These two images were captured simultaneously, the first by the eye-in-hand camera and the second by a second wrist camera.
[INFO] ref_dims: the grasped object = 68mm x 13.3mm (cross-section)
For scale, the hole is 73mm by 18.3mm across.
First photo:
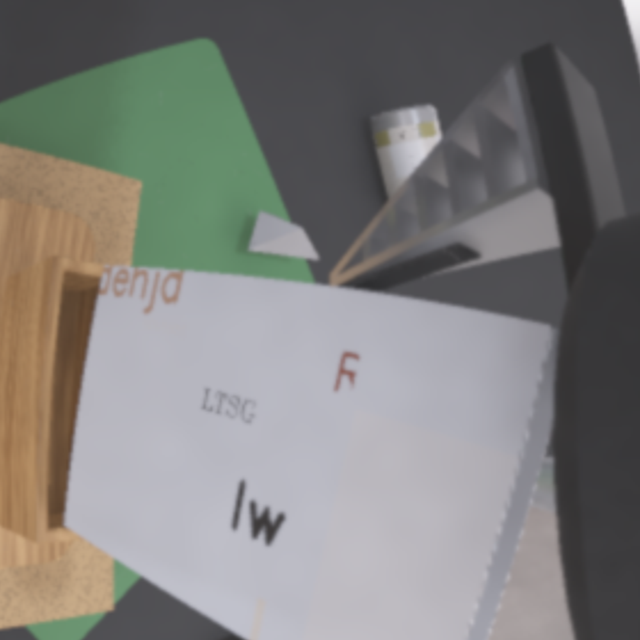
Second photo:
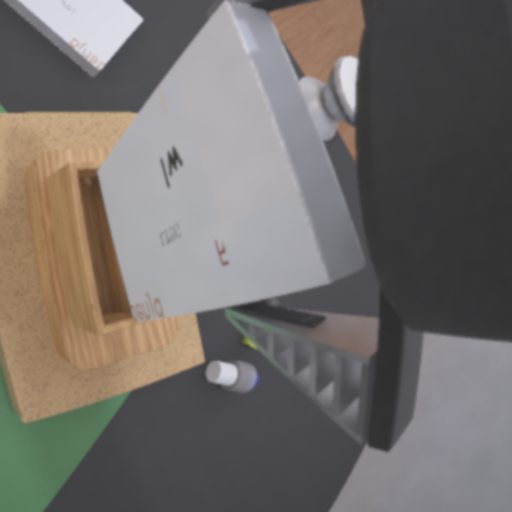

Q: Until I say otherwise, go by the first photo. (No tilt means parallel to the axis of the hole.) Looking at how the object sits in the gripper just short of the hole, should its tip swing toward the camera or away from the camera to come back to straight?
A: Its tip should swing 5.0° away from the camera.
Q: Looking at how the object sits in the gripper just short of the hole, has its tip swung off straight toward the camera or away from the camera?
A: Its tip has swung 5.0° toward the camera.
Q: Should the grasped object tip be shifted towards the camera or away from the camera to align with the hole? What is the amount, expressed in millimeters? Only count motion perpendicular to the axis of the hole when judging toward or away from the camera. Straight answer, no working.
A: away, 2.7 mm
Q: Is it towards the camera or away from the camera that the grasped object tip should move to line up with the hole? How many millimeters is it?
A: away, 2.7 mm
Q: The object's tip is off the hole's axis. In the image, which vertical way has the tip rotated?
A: Up
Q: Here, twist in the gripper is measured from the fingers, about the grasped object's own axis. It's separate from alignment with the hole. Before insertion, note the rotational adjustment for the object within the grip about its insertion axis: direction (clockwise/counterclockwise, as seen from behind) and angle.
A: Clockwise, 2.1°
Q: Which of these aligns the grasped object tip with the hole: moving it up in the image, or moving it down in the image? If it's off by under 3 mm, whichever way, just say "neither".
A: neither
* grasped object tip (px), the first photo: (101, 399)
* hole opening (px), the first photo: (81, 400)
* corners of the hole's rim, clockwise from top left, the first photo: (65, 269), (119, 279), (104, 525), (49, 529)
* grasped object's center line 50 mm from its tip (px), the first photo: (233, 446)
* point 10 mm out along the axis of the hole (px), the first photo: (98, 400)
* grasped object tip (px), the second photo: (128, 242)
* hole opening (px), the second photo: (107, 245)
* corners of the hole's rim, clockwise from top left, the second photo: (77, 169), (112, 167), (138, 316), (104, 325)
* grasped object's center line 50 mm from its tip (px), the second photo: (177, 208)
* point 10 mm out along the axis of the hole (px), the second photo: (116, 244)
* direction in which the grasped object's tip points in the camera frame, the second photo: [-0.49, 0.38, 0.79]
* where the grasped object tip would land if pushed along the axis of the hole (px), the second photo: (112, 244)
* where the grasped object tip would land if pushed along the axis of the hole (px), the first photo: (73, 399)
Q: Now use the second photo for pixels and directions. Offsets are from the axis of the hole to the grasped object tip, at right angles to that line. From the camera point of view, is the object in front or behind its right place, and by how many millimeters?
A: Behind, 2.7 mm
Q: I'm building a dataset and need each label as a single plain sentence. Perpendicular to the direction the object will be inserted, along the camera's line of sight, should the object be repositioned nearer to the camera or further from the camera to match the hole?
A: It should be repositioned nearer to the camera.
